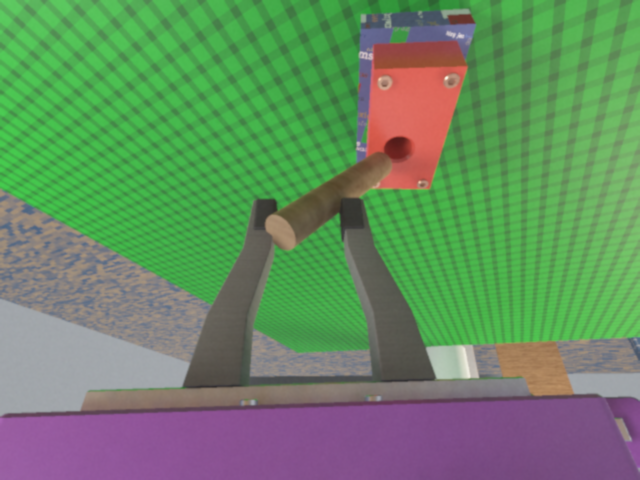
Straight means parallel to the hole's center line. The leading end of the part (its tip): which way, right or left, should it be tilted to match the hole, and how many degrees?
Left, 26°
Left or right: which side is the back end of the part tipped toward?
Left
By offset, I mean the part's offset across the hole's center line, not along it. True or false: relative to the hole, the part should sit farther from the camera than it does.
False
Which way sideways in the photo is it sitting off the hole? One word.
left
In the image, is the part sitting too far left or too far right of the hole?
Left
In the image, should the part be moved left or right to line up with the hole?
Right
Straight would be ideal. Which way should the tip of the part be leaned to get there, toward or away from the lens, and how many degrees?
Toward the lens, 24°
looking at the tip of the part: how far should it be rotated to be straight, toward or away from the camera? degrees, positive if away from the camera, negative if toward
-24°
